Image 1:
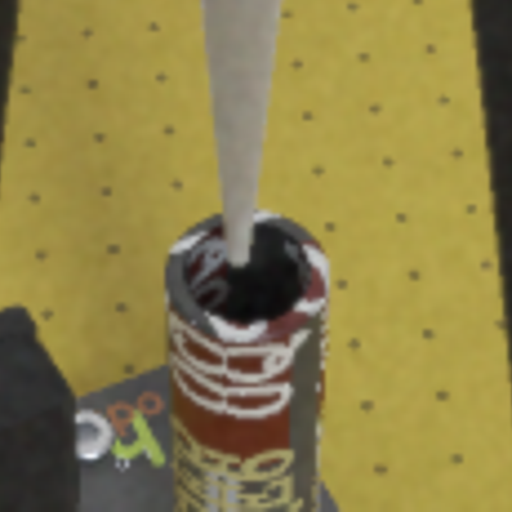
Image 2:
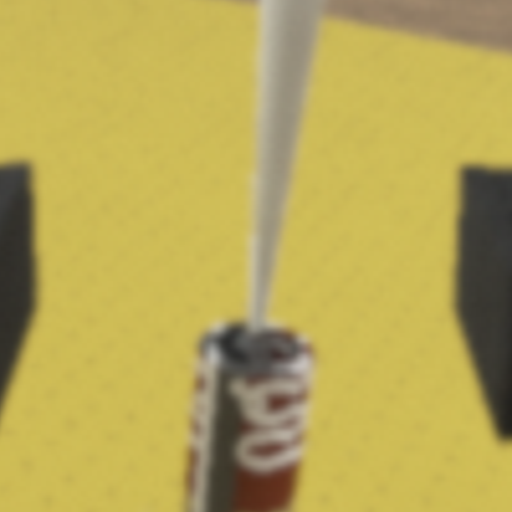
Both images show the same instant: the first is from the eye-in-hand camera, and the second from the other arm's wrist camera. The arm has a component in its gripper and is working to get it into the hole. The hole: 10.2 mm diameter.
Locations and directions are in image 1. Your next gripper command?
Move the component 1 mm to the right. Then slide it straight in.
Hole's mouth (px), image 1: [247, 271]
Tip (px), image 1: [238, 256]
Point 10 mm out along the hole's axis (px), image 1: [247, 198]
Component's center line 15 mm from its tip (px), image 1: [239, 142]
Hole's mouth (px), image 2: [257, 345]
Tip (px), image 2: [255, 330]
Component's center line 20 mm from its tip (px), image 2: [275, 158]
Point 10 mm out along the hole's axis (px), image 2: [266, 262]
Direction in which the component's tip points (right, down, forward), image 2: [-0.10, 0.93, 0.36]
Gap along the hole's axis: 2 mm
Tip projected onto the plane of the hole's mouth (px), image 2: [253, 348]
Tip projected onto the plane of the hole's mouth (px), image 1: [238, 272]
